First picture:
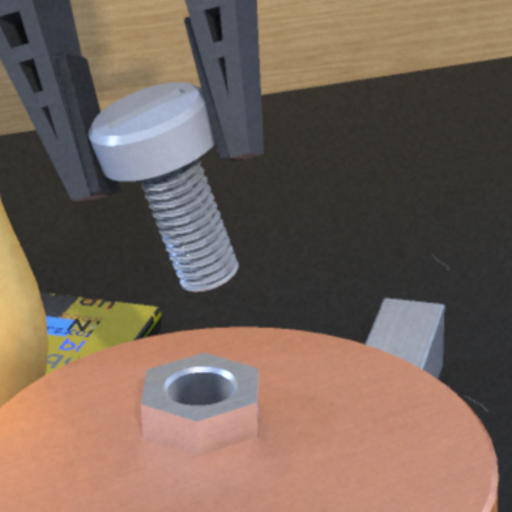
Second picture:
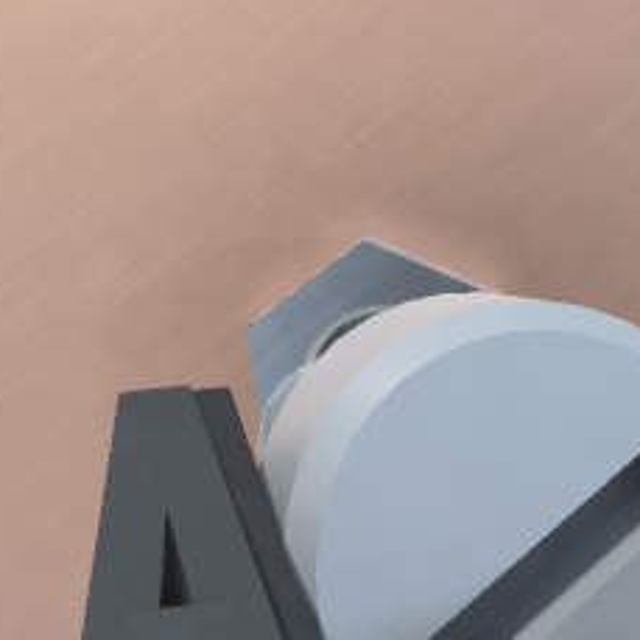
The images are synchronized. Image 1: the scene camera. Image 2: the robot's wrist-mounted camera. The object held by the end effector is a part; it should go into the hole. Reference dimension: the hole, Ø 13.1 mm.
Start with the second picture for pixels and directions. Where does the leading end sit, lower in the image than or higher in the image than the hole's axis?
Higher

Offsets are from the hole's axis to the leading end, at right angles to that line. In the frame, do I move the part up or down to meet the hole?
down

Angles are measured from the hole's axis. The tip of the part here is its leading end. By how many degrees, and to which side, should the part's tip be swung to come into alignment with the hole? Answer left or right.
16 degrees, right

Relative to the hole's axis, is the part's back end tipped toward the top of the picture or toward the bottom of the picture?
Up

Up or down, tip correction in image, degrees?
Up 4°

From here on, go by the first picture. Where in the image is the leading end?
[210, 275]

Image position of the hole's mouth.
[200, 385]

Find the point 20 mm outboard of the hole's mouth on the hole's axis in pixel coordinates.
[197, 297]

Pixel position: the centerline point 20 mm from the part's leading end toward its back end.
[175, 185]

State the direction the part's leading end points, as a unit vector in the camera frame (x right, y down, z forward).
[0.28, 0.86, 0.43]

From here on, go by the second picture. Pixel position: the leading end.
[340, 443]

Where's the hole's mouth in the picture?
[387, 391]

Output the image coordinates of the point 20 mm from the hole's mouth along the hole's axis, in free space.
[385, 441]

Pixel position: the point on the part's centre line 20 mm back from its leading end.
[432, 501]

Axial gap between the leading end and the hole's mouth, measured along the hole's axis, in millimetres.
25.3 mm

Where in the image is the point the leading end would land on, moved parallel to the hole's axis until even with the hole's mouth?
[352, 380]

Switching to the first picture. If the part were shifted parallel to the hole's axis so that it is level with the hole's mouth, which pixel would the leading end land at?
[214, 388]

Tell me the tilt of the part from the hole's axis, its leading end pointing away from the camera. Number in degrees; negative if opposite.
0
